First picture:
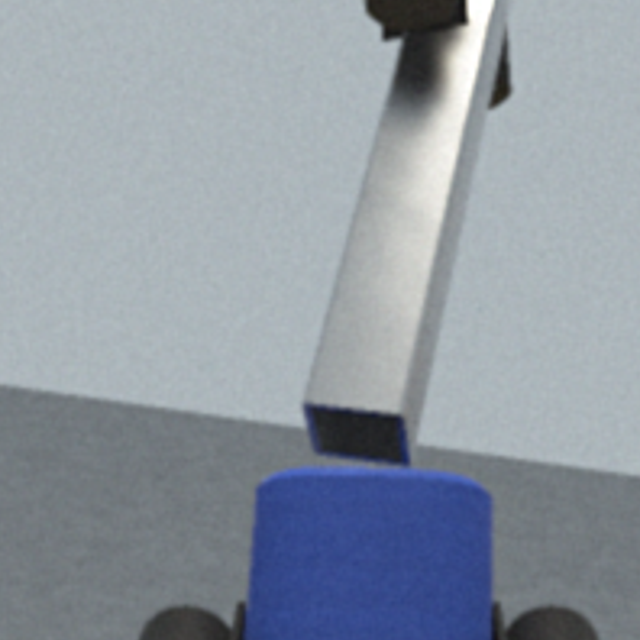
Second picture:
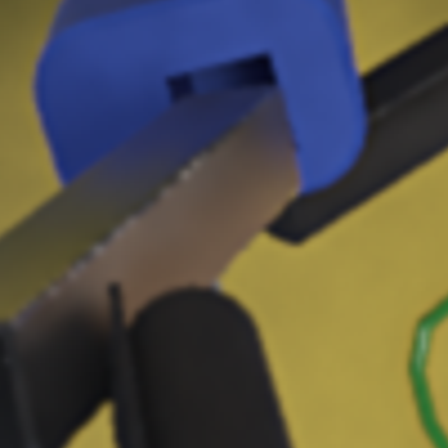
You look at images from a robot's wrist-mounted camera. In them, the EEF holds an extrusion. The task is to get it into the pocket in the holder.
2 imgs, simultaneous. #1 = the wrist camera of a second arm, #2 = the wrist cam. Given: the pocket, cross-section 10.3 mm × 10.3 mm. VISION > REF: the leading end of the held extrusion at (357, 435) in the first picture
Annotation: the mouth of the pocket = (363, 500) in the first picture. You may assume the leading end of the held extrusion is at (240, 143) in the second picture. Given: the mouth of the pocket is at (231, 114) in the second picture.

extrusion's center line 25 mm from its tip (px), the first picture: (406, 235)
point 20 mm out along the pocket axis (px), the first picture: (373, 307)
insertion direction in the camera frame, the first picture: [-0.04, 0.94, -0.34]
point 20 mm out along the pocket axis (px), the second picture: (228, 189)
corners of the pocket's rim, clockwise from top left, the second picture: (164, 77), (269, 50), (299, 151), (194, 177)
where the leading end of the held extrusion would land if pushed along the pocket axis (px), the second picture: (240, 121)
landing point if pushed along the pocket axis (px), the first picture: (354, 498)
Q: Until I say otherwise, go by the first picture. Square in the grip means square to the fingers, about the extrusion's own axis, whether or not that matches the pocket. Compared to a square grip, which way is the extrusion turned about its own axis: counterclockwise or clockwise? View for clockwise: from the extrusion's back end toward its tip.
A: counterclockwise
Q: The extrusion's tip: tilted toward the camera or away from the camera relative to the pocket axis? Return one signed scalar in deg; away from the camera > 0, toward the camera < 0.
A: -12
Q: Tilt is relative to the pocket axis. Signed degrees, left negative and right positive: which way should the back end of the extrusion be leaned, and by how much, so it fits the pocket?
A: -9°
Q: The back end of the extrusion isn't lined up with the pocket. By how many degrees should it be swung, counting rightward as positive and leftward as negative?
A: -9°
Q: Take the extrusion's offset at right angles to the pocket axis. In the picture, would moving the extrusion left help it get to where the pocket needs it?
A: No
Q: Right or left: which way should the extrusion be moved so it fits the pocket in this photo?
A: right
